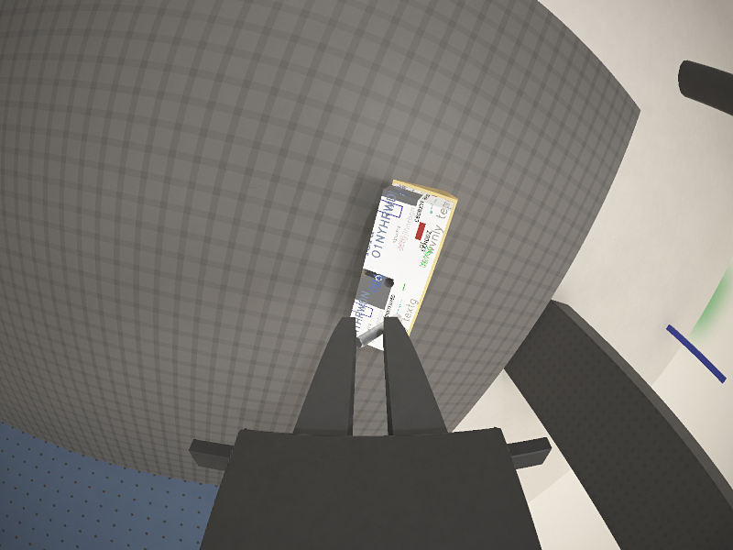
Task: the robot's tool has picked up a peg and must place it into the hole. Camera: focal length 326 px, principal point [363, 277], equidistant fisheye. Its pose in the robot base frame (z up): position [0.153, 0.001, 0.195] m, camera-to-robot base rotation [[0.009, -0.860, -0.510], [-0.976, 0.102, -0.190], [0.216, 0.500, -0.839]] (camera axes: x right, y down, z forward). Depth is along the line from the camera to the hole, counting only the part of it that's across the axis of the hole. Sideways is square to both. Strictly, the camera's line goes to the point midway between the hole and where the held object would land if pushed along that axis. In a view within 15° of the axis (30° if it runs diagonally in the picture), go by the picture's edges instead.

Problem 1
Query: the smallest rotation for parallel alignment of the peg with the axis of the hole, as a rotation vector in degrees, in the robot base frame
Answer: [23, -1, -3]

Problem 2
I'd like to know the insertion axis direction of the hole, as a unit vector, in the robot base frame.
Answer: [-0.12, -0.51, -0.85]

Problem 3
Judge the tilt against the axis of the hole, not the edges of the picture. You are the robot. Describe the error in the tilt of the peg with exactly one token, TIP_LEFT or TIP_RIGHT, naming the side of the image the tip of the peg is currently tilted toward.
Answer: TIP_RIGHT

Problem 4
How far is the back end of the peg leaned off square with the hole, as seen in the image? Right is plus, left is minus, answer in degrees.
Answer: -21.3°

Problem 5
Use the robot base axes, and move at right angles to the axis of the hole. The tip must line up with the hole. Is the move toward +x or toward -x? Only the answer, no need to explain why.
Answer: +x

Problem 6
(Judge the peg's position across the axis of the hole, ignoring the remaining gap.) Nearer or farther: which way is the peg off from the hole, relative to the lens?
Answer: Farther

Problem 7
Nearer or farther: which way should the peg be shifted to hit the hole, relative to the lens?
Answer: Nearer

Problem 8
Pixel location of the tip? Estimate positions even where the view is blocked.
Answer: [398, 317]

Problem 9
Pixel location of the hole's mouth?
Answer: [388, 282]

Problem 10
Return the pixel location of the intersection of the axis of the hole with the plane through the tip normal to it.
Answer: [377, 300]

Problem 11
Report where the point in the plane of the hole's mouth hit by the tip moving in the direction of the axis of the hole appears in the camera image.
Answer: [407, 298]
